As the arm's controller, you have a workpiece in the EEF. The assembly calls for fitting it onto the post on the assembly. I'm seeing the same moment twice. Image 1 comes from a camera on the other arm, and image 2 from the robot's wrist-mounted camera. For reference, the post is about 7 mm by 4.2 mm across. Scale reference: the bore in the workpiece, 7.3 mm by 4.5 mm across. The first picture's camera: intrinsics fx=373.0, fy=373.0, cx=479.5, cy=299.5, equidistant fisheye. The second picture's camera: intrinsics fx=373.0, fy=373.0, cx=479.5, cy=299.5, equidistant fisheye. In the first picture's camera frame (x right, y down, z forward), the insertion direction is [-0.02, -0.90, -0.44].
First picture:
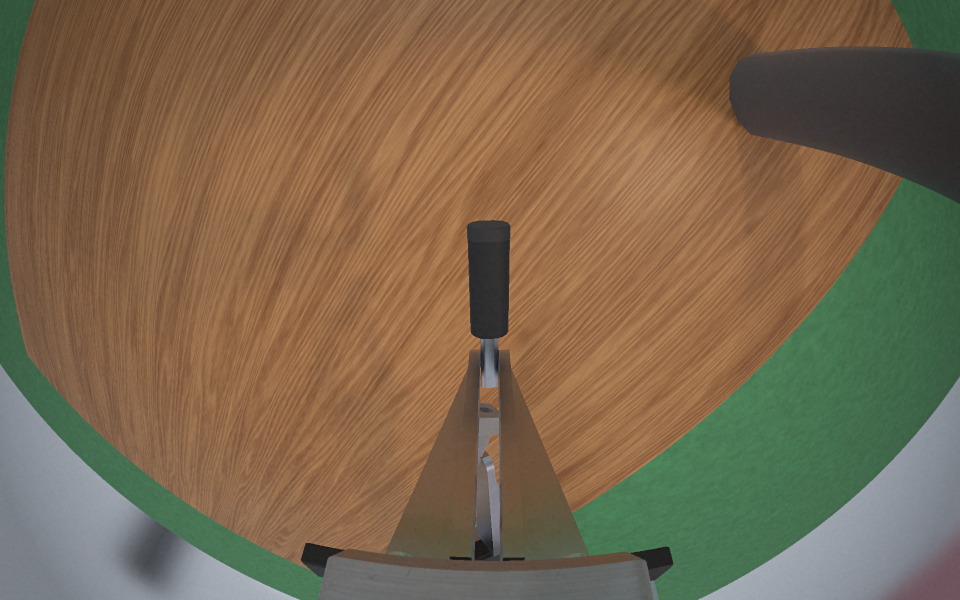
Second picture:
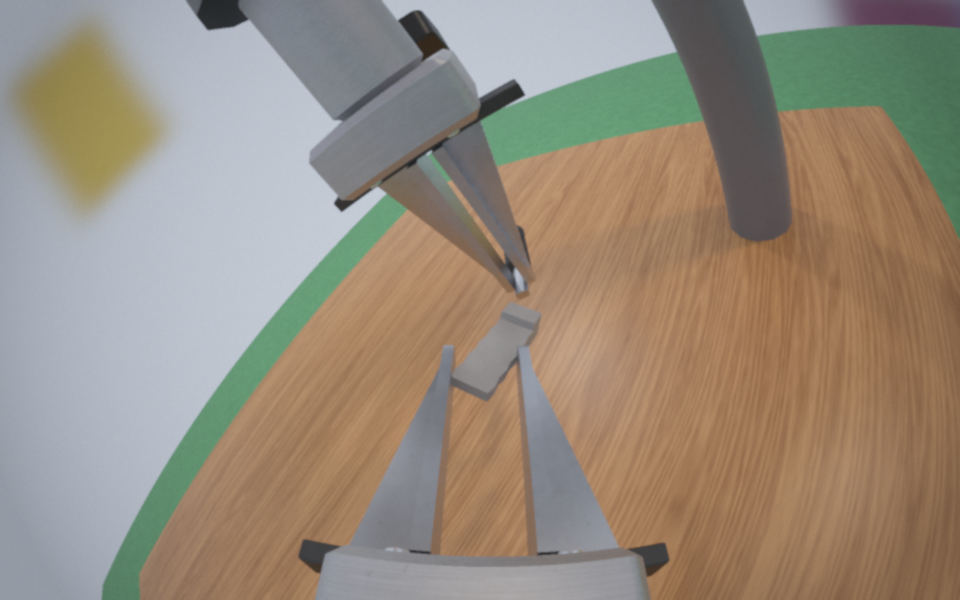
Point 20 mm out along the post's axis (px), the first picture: (489, 419)
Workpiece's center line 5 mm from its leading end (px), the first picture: (481, 419)
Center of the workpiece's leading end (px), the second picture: (523, 318)
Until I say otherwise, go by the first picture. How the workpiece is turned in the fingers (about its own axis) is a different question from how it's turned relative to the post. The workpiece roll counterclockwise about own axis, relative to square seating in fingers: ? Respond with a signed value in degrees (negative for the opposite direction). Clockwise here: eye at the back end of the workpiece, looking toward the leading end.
-6
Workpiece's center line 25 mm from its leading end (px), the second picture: (500, 349)
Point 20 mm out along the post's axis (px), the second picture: (526, 321)
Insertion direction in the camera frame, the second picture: [0.00, -0.59, 0.80]
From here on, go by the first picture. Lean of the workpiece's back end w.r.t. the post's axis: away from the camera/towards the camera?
Towards
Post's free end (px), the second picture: (522, 294)
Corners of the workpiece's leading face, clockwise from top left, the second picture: (510, 301), (542, 312), (537, 335), (506, 323)
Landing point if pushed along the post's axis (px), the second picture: (520, 298)
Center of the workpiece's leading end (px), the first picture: (485, 410)
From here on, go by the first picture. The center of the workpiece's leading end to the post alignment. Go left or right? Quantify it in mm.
1.8 mm right
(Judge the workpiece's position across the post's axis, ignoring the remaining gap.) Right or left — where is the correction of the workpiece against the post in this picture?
Right
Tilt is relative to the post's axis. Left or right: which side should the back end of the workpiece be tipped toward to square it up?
Right
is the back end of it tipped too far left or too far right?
left
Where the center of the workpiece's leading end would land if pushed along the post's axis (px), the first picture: (485, 382)
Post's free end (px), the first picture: (489, 384)
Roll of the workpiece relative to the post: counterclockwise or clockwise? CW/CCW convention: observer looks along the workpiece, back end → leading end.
Clockwise
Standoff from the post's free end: 15.5 mm
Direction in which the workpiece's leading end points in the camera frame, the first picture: [0.35, -0.93, -0.11]
